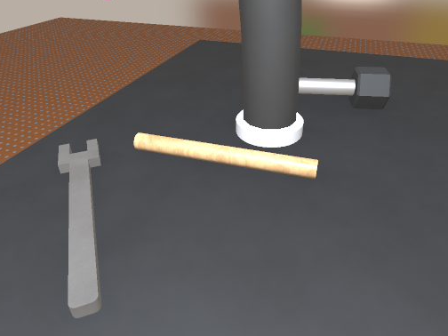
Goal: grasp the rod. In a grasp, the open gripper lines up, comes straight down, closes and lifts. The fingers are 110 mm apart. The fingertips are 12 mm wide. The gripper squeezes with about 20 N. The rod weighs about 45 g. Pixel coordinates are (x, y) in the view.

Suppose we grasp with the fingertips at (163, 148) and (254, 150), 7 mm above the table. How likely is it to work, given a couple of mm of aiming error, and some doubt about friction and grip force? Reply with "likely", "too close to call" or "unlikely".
unlikely
